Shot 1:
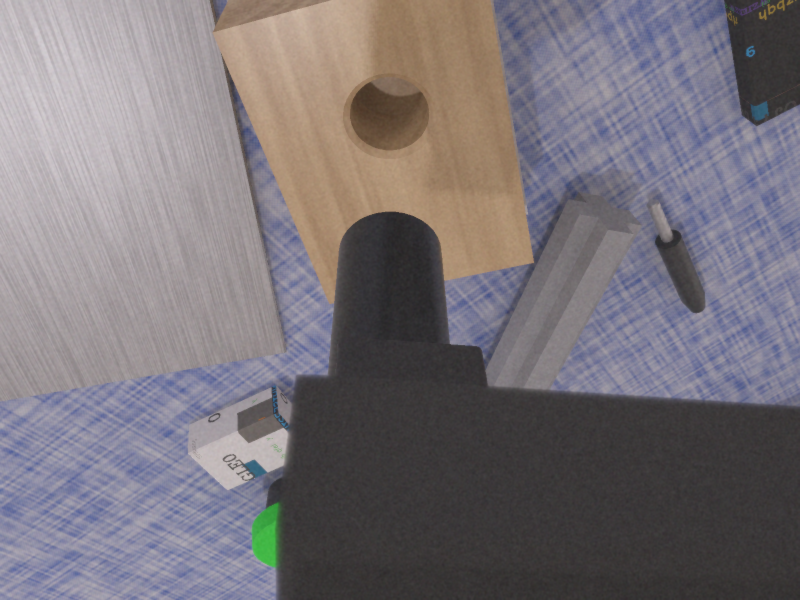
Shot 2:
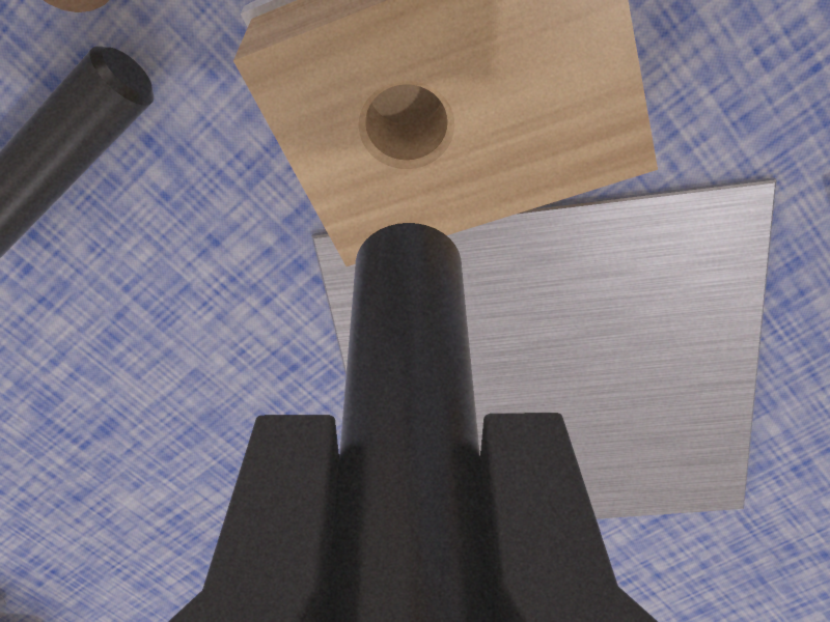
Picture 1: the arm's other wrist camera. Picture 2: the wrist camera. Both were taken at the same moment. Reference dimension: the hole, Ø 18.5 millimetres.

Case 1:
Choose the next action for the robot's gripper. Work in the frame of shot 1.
It's lined up and straight, so guide it straight in.
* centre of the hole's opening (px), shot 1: (389, 118)
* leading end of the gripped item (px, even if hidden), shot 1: (390, 247)
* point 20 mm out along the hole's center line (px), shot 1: (389, 162)
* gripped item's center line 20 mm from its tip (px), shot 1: (390, 324)
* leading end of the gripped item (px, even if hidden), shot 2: (408, 259)
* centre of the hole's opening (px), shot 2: (406, 126)
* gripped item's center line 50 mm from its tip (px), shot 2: (410, 508)
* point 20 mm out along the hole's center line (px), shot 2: (407, 172)
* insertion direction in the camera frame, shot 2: [-0.02, -0.65, 0.76]
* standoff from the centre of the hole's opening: 49.5 mm
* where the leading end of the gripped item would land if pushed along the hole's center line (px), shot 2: (406, 126)
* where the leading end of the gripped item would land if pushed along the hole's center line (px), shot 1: (389, 118)
